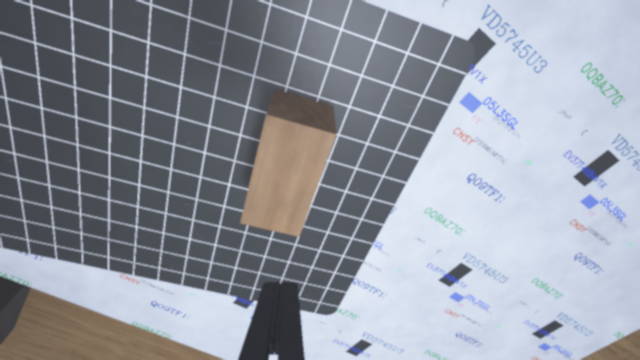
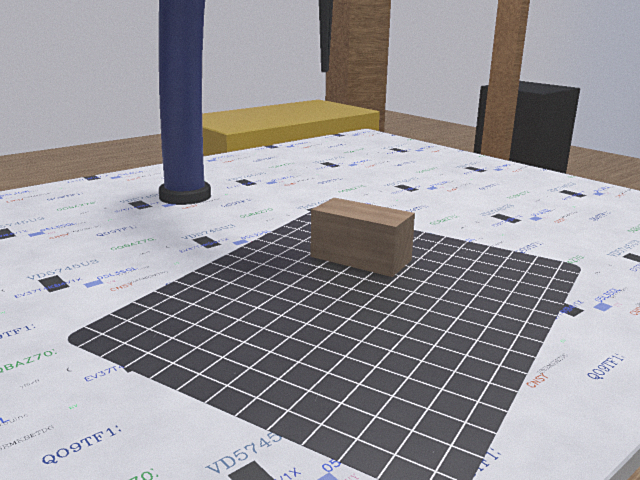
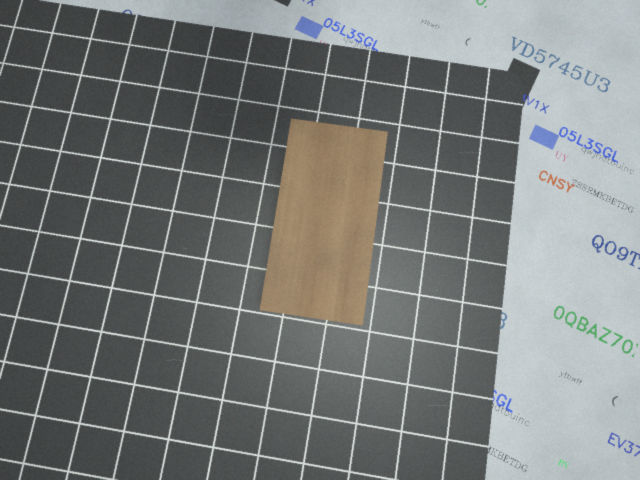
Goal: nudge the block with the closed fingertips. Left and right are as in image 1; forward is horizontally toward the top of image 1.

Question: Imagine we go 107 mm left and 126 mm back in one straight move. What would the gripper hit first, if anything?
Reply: Nothing
